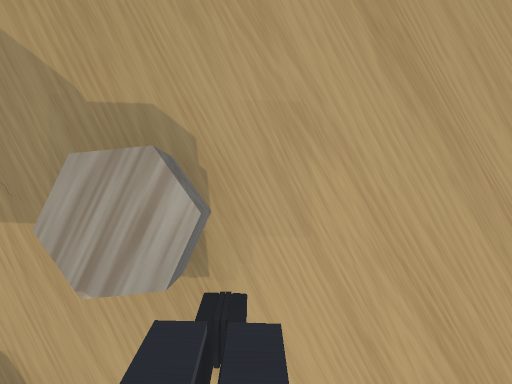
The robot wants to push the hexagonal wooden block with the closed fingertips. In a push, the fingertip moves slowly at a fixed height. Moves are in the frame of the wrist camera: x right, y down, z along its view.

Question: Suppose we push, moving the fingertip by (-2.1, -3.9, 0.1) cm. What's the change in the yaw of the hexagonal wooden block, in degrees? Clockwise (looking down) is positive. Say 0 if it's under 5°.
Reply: -23
